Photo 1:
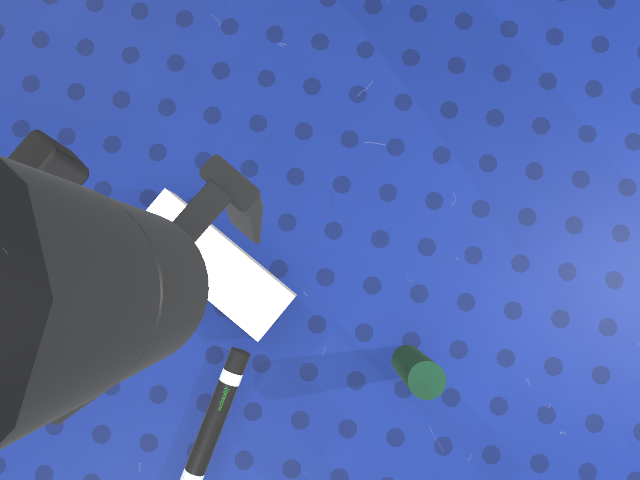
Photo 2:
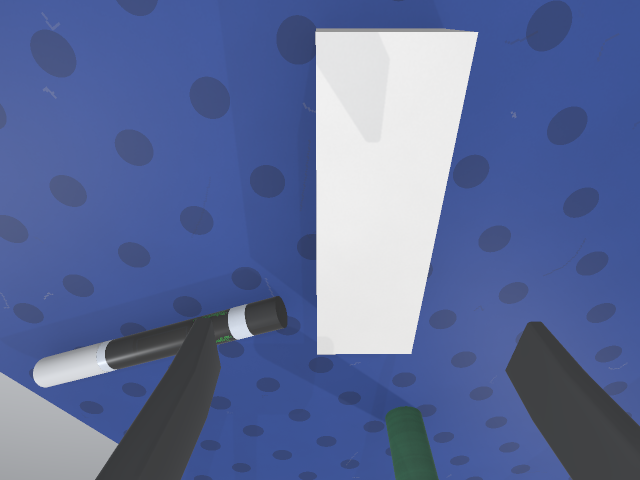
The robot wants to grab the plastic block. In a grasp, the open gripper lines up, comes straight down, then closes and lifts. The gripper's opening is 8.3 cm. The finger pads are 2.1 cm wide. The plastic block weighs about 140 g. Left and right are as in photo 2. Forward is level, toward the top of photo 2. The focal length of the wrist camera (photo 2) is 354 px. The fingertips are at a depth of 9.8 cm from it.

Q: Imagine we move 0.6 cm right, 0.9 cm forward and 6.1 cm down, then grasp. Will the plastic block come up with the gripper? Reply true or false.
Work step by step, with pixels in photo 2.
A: Open fingertips: [262, 211] and [465, 214]
Their height above the table: 0.8 cm
Way in: clear.
The fingers overlap it by 2.1 cm from their tips.
Width at the pads: 4.2 cm
Once gripped, the pads press on it head-on.
Weight: about 140 g
Center of mass: [370, 216], 0.2 cm horizontally from the middle of where it's gripped
The pads can hold that.
Answer: true
